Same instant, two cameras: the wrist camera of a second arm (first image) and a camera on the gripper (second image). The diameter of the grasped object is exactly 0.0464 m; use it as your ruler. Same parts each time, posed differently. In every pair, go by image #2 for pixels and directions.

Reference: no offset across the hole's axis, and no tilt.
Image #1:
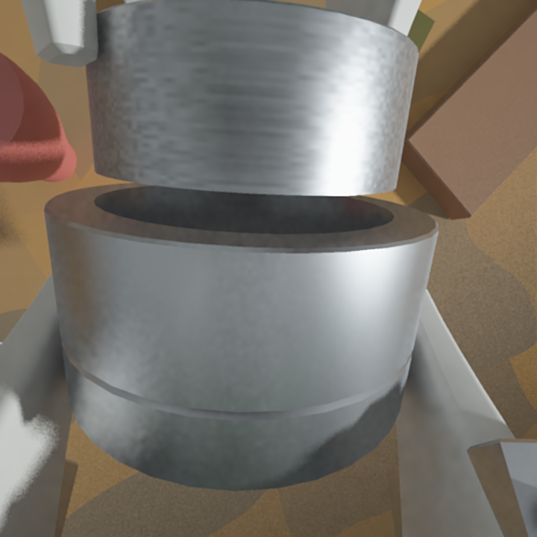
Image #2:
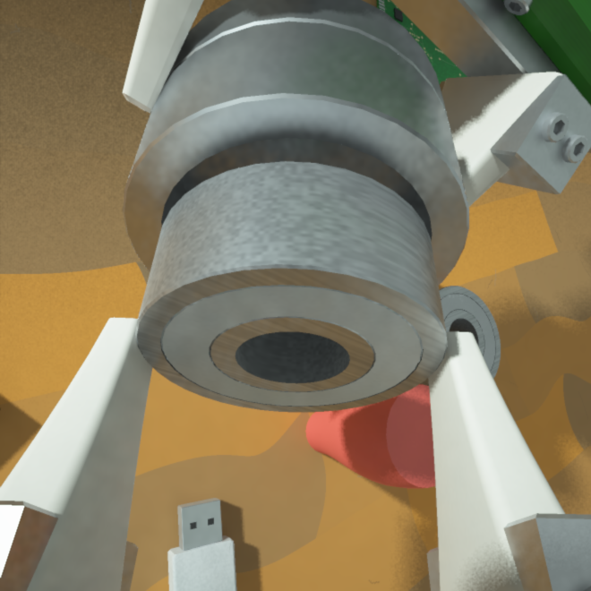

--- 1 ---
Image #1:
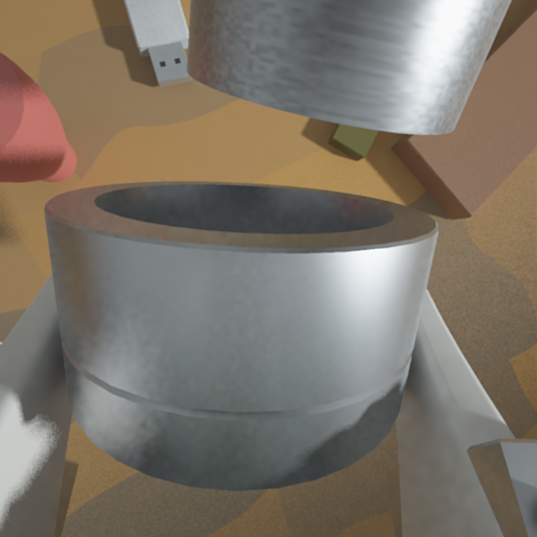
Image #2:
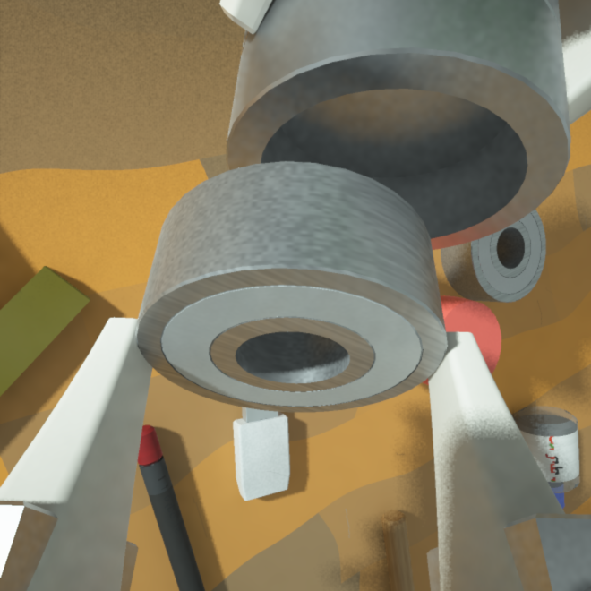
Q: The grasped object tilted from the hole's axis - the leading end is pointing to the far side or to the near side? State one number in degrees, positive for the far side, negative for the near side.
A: 16
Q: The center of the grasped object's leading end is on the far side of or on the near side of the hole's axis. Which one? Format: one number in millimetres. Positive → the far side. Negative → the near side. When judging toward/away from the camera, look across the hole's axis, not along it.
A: 0
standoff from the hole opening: 18 mm

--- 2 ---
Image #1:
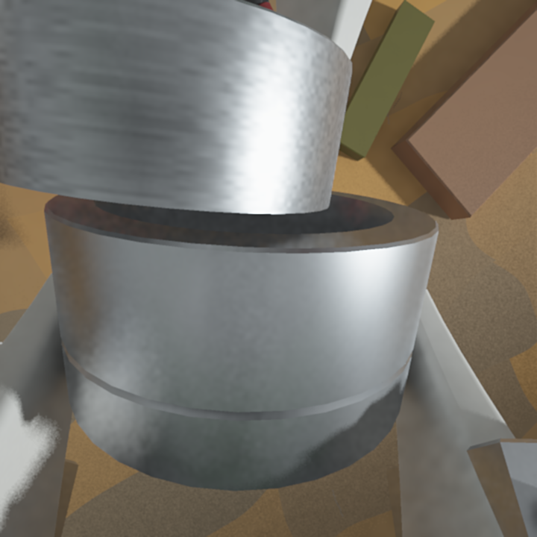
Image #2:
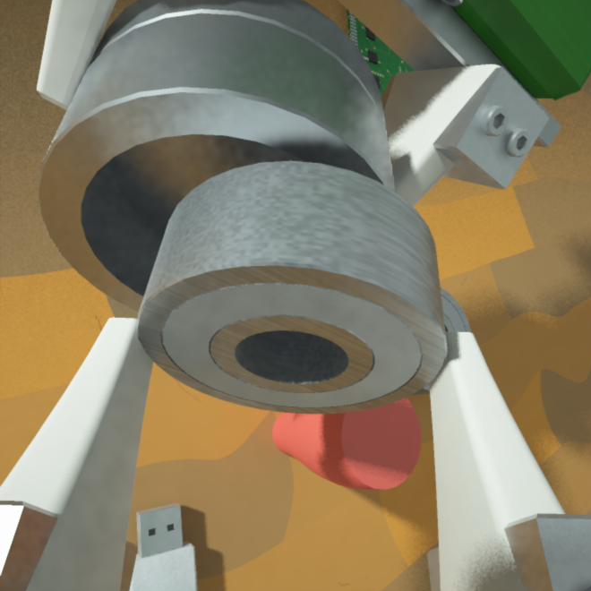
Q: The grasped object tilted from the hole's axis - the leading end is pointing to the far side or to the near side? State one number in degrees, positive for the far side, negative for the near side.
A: 0
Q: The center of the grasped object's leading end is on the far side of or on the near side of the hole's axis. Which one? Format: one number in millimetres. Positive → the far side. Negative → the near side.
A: 0
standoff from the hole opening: 3 mm

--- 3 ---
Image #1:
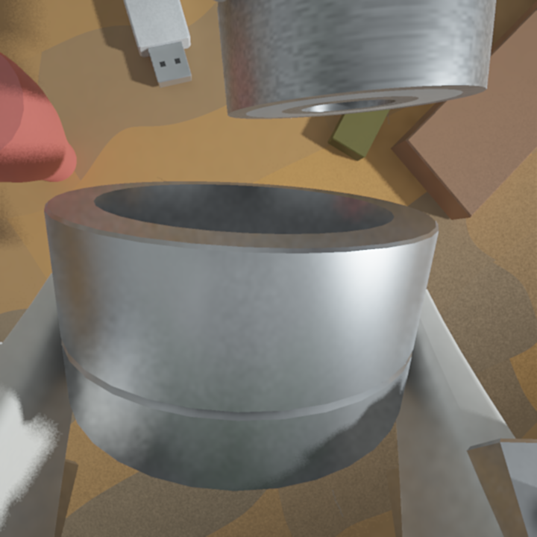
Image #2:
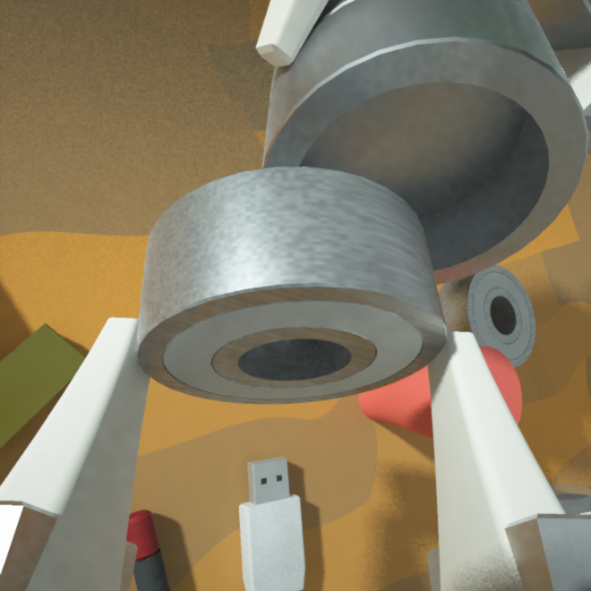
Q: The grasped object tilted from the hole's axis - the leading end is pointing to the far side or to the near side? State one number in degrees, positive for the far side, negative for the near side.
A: -6
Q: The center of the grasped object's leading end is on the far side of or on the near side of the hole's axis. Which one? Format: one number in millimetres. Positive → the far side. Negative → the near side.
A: -3
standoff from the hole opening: 17 mm

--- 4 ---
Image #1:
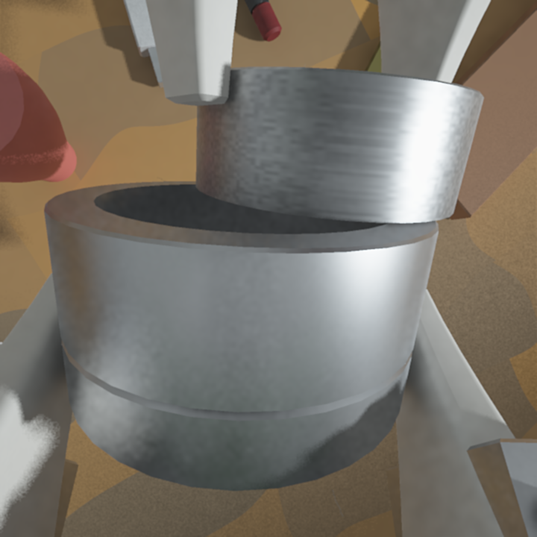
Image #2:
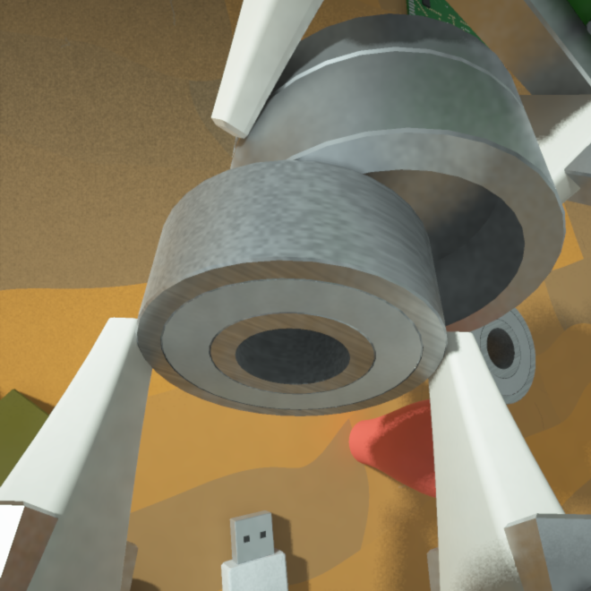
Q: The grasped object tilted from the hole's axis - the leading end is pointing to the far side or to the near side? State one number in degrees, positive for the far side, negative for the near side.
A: 2
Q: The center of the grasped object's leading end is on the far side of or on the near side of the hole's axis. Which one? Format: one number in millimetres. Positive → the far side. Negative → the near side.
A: -3
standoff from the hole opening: 1 mm
